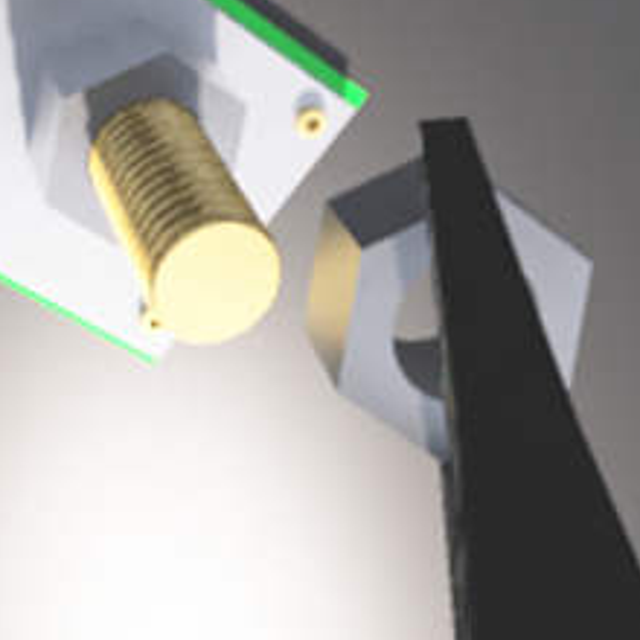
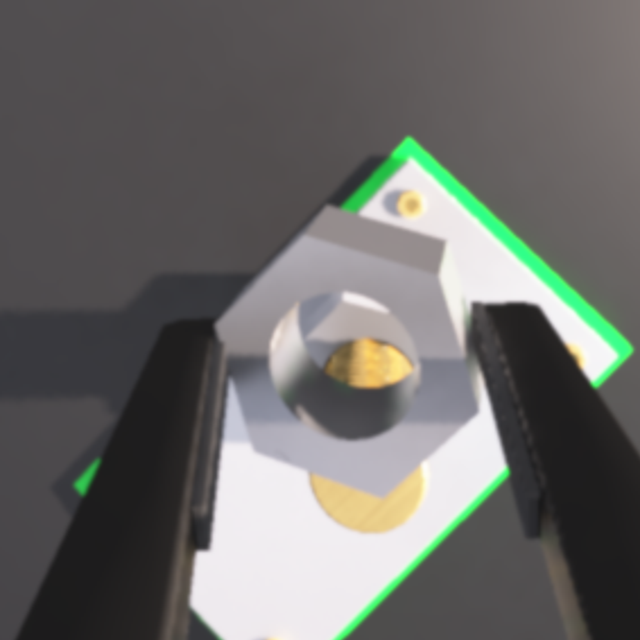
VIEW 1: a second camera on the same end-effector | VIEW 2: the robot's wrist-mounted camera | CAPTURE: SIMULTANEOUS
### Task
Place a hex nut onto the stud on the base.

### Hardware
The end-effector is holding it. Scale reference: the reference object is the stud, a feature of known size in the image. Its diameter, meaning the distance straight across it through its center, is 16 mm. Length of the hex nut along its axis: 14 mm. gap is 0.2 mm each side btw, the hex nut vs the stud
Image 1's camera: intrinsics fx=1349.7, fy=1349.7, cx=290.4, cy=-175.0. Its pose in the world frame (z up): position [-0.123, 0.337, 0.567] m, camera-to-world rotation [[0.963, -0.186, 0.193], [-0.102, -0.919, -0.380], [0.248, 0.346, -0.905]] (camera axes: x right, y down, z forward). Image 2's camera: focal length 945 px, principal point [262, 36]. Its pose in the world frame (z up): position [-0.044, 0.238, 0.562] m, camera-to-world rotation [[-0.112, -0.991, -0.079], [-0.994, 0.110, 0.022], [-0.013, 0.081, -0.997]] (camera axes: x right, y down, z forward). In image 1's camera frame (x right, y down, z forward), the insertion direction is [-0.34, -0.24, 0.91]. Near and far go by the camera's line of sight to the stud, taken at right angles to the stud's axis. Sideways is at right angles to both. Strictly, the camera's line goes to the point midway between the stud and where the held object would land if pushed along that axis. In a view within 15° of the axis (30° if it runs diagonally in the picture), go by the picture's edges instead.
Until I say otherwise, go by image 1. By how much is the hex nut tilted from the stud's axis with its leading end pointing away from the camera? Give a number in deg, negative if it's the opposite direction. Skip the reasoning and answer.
9

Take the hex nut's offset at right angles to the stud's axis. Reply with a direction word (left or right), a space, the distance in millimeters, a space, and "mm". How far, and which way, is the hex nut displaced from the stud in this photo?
right 19.5 mm
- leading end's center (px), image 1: [421, 270]
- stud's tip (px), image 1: [217, 283]
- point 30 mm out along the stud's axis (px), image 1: [313, 460]
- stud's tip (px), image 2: [367, 475]
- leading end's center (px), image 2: [362, 321]
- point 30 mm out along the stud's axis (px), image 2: [365, 612]
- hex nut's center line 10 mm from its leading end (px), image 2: [348, 353]
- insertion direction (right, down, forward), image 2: [0.12, 0.02, 0.99]
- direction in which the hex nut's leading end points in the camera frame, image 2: [0.25, -0.07, 0.96]
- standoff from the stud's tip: 7.3 mm
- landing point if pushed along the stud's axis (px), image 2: [363, 305]
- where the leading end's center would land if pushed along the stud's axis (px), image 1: [394, 236]

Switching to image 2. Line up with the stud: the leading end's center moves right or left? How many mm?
right, 1.2 mm

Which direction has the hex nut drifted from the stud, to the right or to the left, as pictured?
It has drifted to the left.
